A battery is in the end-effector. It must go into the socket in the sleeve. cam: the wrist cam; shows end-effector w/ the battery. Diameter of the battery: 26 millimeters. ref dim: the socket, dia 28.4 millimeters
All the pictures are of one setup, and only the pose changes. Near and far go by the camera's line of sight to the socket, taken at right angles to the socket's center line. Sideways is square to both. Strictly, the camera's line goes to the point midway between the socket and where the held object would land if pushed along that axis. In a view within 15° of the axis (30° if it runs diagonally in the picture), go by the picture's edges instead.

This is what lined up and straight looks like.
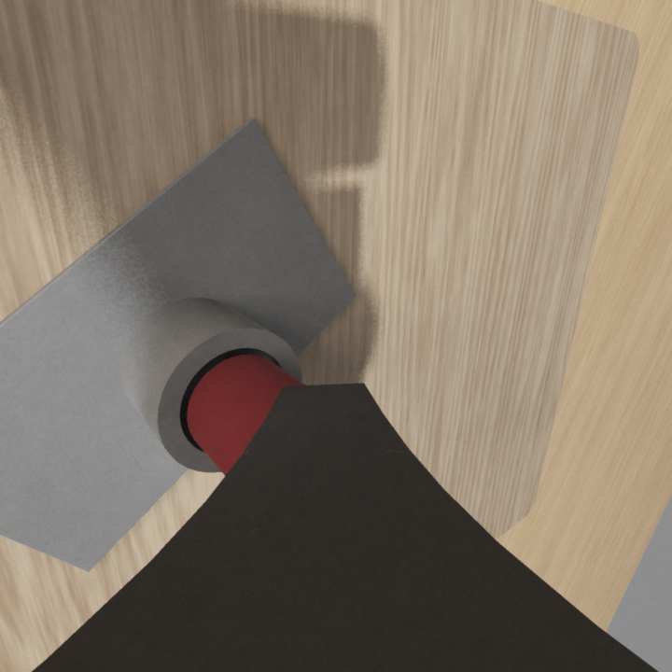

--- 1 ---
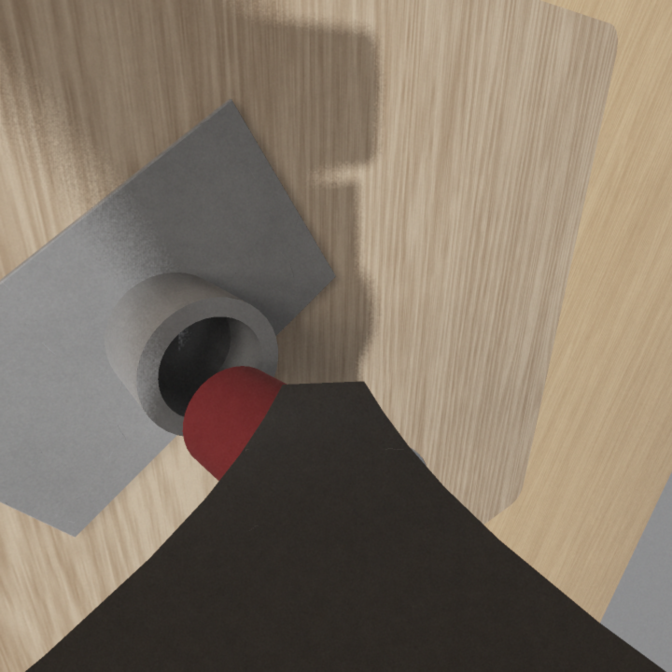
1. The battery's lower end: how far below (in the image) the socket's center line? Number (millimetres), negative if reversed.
5.4

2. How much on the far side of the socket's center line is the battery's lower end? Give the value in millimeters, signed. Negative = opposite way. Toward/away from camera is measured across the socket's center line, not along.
5.4
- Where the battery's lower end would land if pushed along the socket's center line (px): (212, 396)
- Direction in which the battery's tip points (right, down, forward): [-0.66, -0.24, 0.71]
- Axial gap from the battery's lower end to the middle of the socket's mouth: 12.2 mm

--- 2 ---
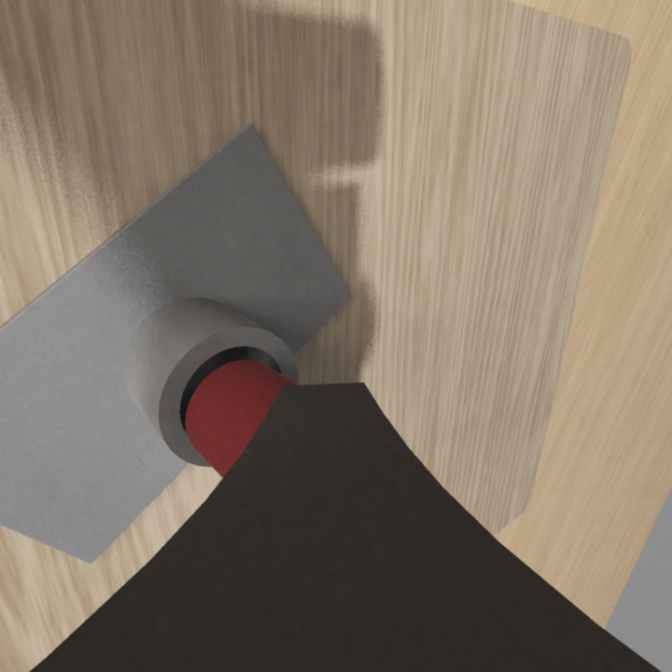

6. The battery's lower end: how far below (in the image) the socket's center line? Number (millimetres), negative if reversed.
1.7

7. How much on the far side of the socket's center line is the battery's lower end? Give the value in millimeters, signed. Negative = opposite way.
-1.1
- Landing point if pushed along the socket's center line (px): (227, 401)
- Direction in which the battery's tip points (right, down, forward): [-0.64, -0.29, 0.72]
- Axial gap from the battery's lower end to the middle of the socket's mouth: 4.7 mm

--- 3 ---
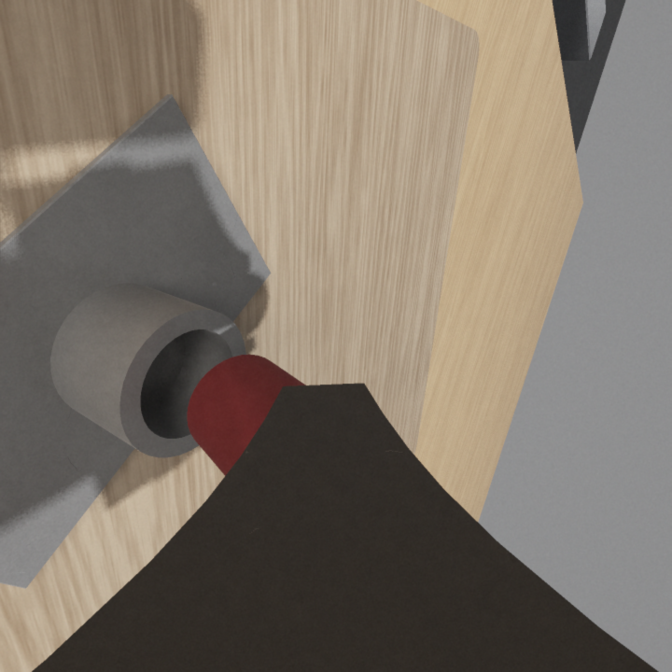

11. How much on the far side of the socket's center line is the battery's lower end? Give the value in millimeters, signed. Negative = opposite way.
4.6
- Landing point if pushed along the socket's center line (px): (204, 387)
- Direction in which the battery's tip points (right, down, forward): [-0.62, -0.32, 0.72]
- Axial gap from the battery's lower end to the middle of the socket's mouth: 12.1 mm

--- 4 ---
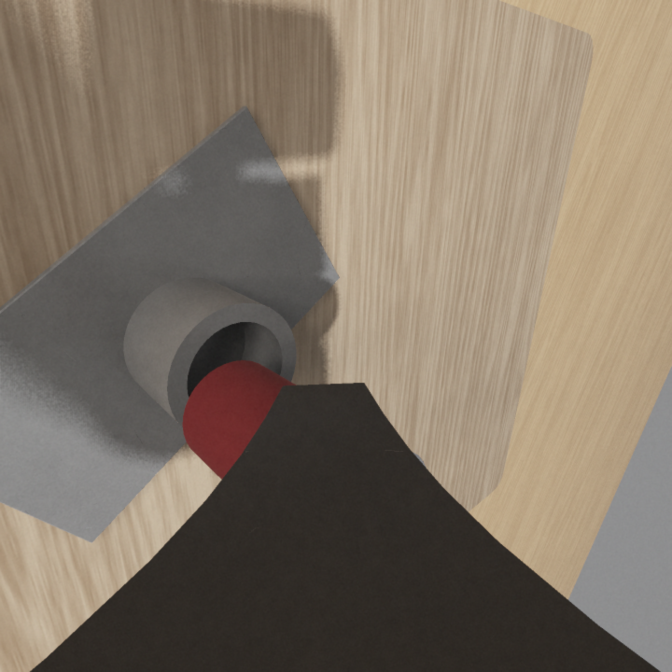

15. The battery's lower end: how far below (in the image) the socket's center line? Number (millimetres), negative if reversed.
8.1

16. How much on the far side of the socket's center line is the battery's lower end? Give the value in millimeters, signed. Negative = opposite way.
-2.0
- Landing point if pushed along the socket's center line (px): (213, 394)
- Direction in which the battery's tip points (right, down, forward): [-0.66, -0.28, 0.70]
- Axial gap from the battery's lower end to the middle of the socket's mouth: 9.8 mm

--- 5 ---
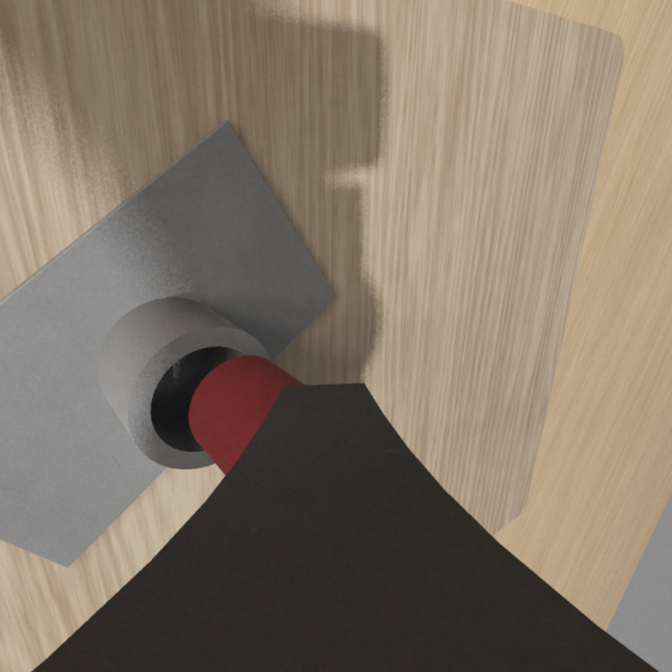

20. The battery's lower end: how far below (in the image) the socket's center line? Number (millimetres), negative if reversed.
-4.3

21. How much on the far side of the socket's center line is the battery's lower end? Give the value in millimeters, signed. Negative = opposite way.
2.7
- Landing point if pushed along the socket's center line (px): (228, 393)
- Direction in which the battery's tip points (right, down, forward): [-0.61, -0.32, 0.73]
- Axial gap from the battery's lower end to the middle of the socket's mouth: 6.6 mm

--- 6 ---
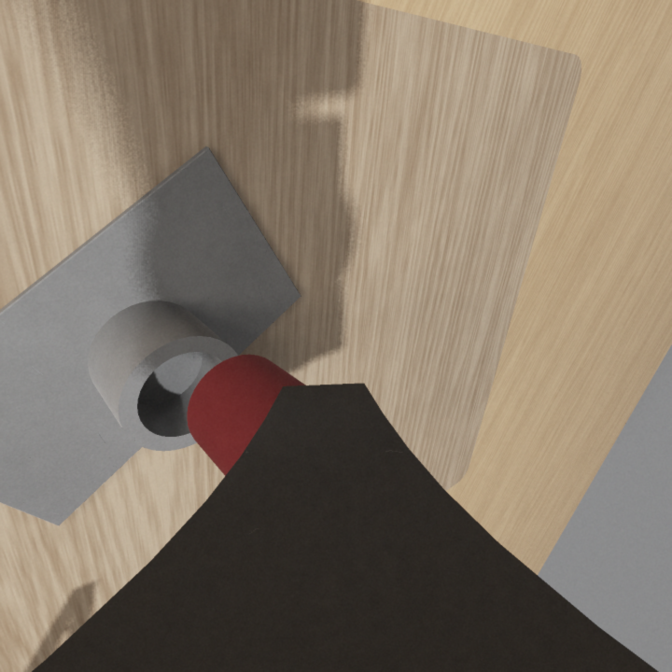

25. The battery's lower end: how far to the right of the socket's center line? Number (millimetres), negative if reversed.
8.2

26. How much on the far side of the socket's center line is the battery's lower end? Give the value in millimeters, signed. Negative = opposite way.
-11.4
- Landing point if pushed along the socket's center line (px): (187, 353)
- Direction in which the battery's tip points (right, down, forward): [-0.62, -0.32, 0.72]
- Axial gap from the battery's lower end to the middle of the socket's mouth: 28.7 mm
